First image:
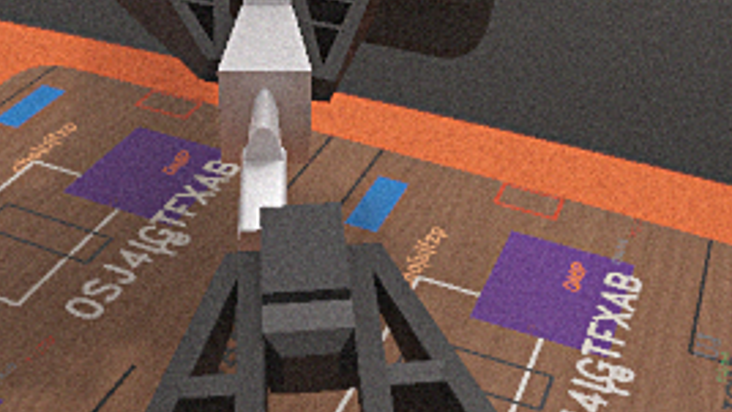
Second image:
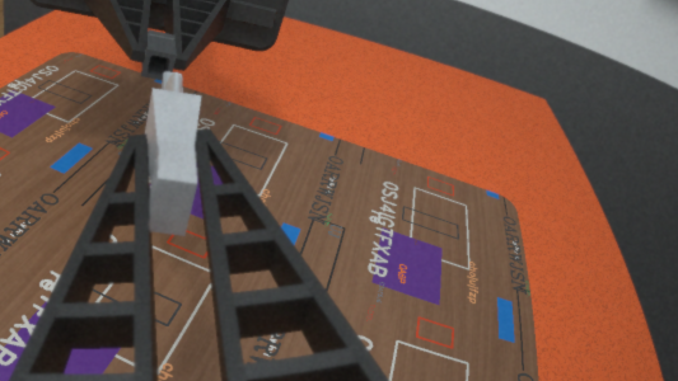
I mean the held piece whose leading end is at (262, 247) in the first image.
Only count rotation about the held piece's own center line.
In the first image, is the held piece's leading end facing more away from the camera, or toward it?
Toward

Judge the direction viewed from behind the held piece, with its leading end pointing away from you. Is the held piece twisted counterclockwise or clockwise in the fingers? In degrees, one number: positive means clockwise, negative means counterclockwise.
+14

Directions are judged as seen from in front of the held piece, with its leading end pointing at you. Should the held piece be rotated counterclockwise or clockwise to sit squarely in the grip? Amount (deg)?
14° clockwise
